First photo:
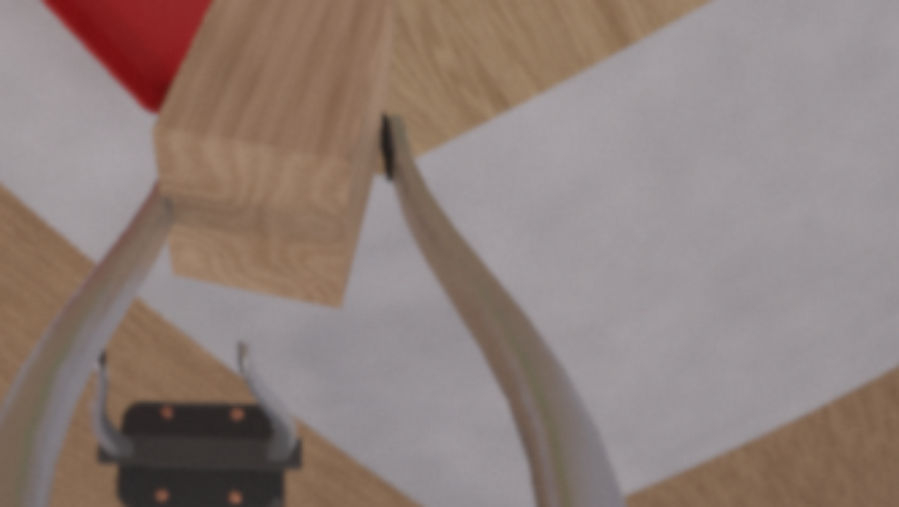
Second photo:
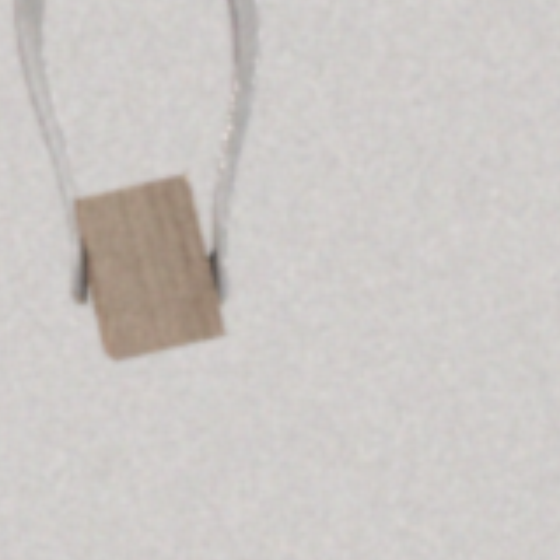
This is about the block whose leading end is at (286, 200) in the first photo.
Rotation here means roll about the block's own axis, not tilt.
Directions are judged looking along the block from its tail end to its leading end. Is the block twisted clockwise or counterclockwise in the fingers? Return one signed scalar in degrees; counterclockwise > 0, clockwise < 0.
-14
